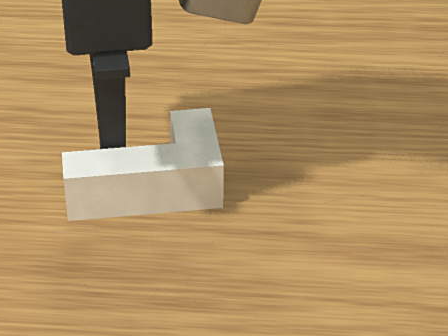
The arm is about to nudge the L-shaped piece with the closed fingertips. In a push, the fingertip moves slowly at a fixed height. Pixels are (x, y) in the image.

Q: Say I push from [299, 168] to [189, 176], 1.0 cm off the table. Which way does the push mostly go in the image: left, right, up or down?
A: left

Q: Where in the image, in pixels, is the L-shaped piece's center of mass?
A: [156, 171]

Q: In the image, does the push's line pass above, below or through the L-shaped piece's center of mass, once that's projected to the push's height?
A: Through it

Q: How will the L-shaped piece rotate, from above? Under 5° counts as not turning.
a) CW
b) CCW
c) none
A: c
